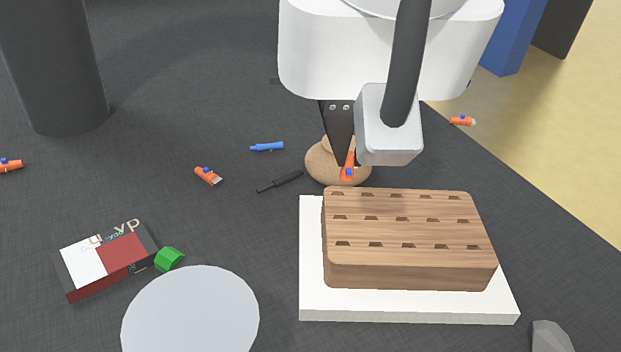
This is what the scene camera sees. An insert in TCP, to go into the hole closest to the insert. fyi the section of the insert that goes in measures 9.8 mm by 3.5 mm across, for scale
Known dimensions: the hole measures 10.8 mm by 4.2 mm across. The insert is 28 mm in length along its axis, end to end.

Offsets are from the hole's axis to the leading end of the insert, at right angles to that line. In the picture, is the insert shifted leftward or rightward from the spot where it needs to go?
It's shifted rightward.
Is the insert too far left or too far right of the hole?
right
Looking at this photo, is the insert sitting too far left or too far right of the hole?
It's sitting too far right.
